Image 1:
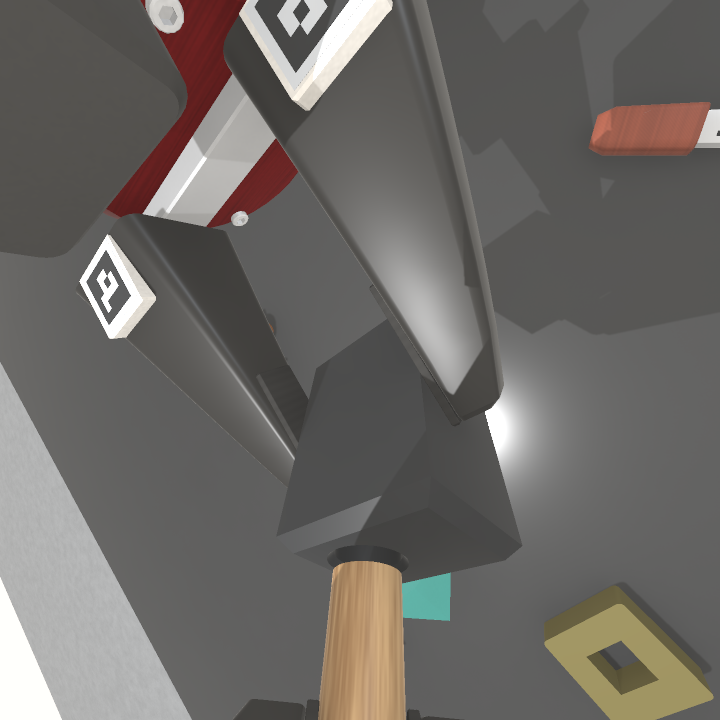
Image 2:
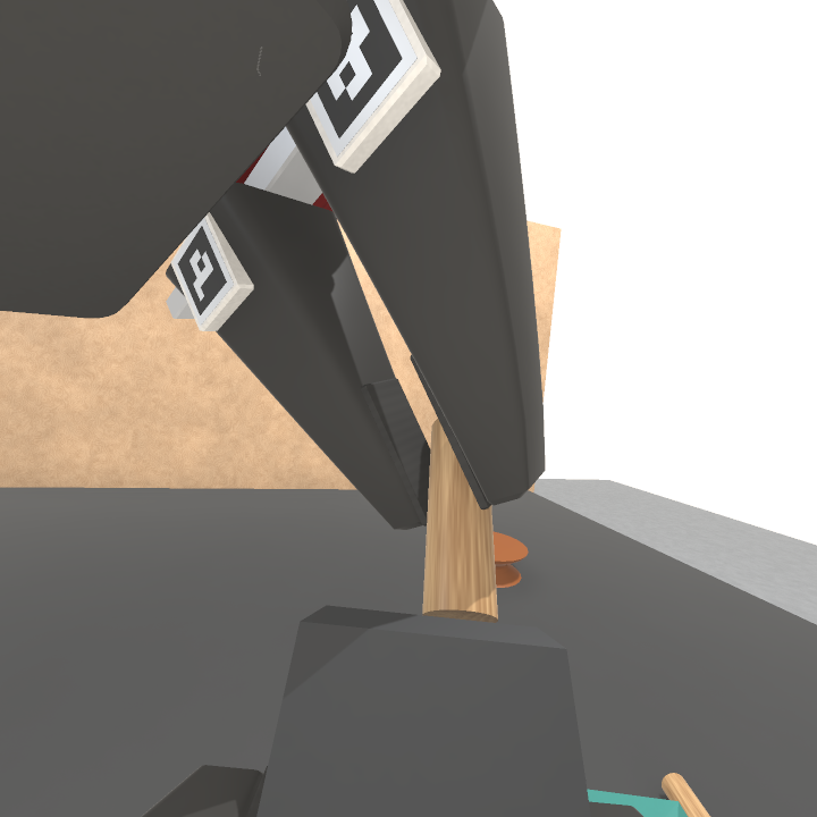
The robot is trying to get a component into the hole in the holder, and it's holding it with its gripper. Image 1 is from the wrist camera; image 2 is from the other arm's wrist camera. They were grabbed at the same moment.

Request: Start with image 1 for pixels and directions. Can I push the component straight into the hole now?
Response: Yes. It's lined up and straight, so slide it straight in.
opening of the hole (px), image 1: [367, 562]
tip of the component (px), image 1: [367, 574]
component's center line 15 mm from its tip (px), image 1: [362, 701]
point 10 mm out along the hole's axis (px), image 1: [364, 636]
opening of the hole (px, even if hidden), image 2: [459, 632]
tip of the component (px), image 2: [459, 618]
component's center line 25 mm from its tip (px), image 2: [459, 471]
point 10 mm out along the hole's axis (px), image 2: [459, 562]
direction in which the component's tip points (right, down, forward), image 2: [-0.08, 0.79, -0.61]
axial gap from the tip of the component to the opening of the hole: 1.8 mm
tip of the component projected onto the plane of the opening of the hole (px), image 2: [459, 632]
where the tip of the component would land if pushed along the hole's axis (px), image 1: [367, 562]
